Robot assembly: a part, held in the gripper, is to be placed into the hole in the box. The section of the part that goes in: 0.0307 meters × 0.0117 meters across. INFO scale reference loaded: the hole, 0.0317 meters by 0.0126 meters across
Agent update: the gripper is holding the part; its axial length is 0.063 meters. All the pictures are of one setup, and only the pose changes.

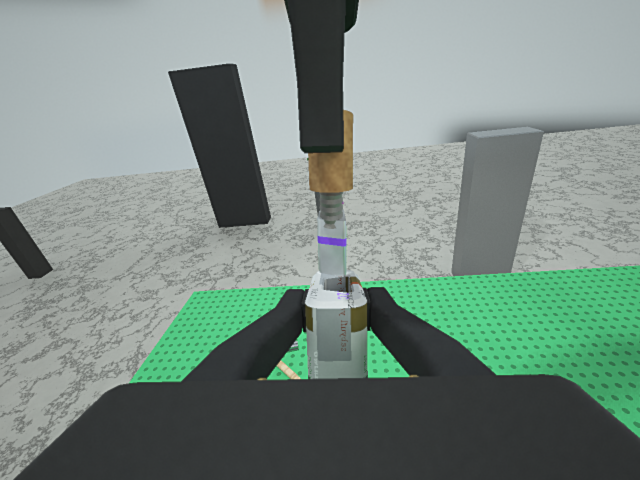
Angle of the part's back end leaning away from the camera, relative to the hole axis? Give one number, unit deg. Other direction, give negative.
-9
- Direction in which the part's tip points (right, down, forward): [0.01, 0.96, 0.27]
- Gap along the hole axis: 9 mm

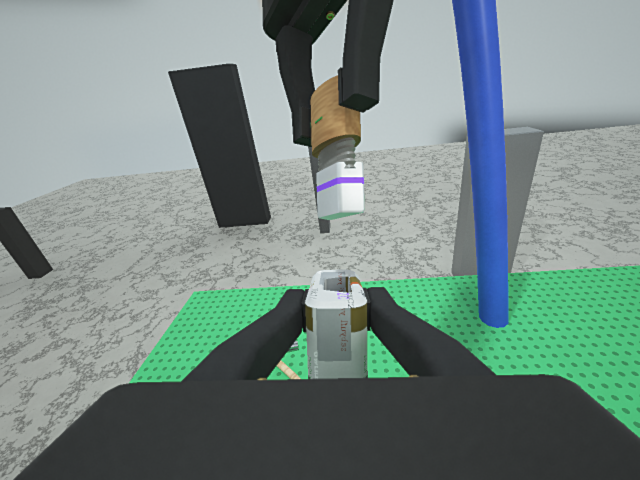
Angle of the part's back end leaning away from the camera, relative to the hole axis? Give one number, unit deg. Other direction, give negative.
10
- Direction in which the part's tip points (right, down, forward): [0.03, 1.00, -0.05]
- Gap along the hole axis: 31 mm

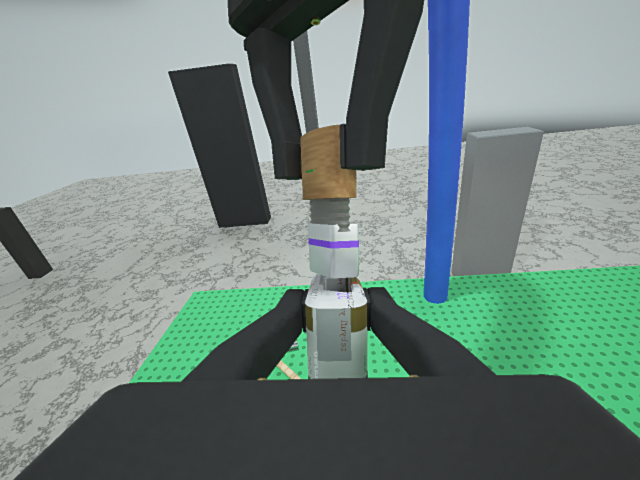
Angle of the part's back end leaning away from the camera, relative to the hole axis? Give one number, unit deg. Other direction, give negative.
0
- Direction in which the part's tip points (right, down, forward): [0.03, 0.99, 0.12]
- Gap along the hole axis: 5 mm

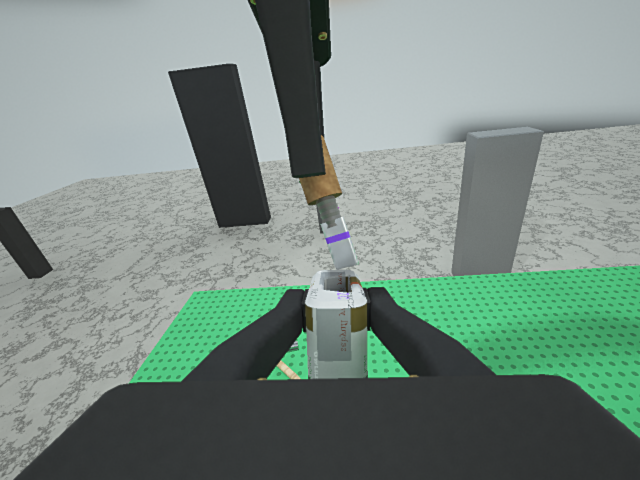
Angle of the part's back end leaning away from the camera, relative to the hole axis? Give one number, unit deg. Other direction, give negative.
3
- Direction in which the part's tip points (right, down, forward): [0.32, 0.95, 0.06]
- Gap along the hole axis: 7 mm

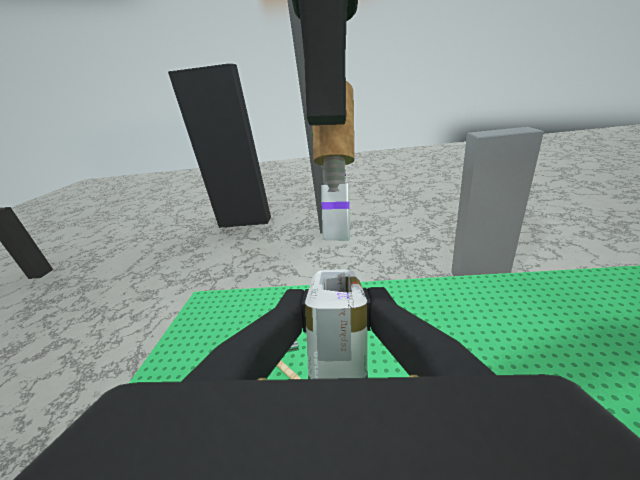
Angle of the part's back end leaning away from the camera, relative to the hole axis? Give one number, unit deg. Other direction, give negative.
0
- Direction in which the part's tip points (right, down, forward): [0.03, 0.99, 0.12]
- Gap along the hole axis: 22 mm

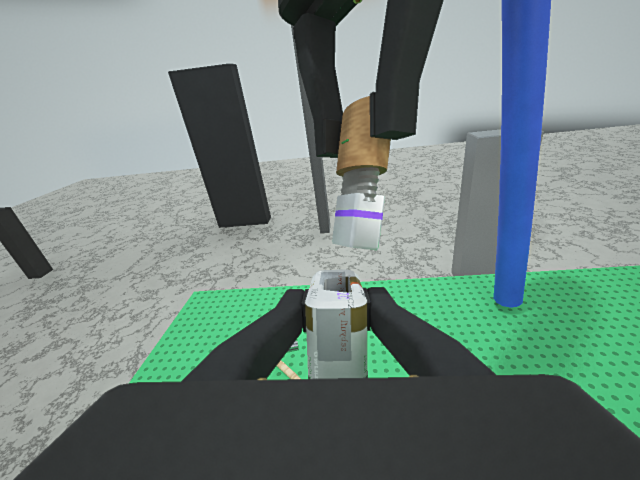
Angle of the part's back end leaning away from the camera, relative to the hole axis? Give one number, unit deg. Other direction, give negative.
5
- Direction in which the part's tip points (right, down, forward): [-0.12, 0.99, 0.04]
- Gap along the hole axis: 17 mm
